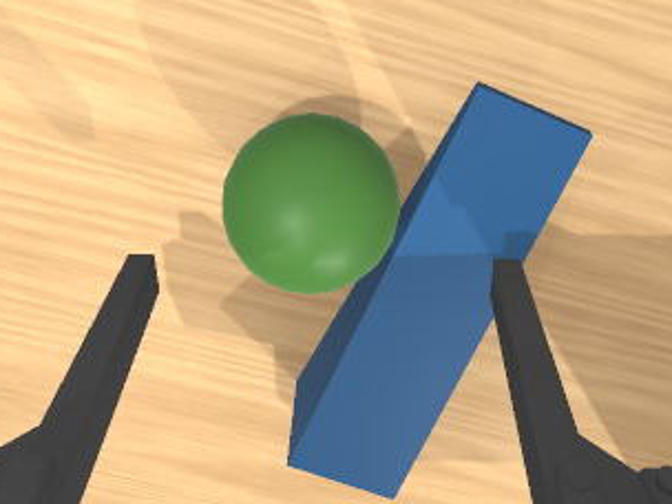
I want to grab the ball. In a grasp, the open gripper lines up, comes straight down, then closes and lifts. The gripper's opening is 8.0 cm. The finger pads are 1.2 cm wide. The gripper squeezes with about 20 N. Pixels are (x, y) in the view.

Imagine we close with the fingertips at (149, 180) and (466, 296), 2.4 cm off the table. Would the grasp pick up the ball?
Yes.
